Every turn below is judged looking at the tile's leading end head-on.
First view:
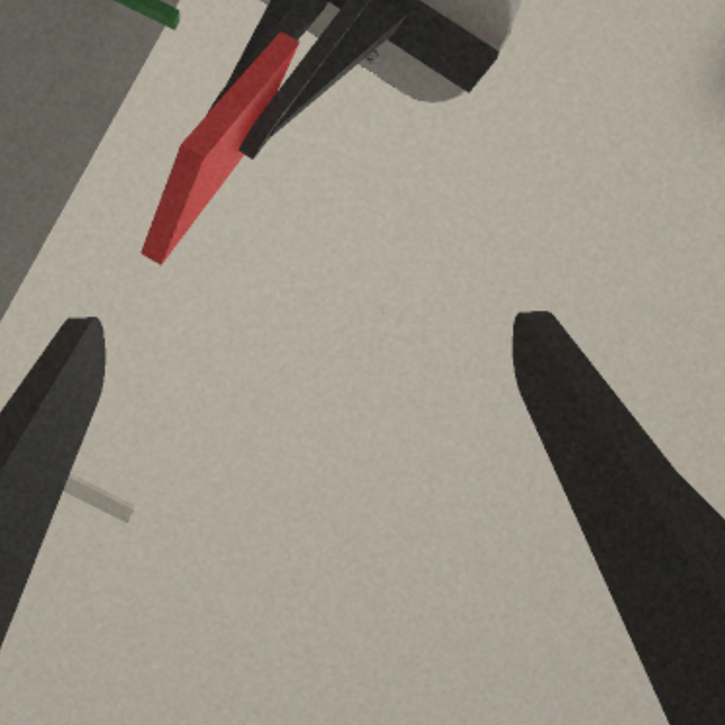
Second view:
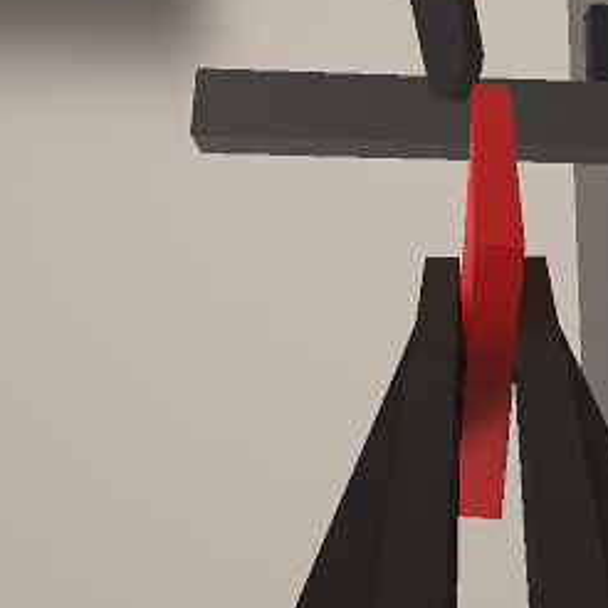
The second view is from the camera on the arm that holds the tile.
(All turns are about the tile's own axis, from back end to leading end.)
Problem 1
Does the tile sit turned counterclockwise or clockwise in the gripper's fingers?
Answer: counterclockwise
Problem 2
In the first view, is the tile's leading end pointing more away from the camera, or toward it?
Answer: toward
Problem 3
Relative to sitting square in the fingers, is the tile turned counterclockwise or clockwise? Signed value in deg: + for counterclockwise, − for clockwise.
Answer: 4.9
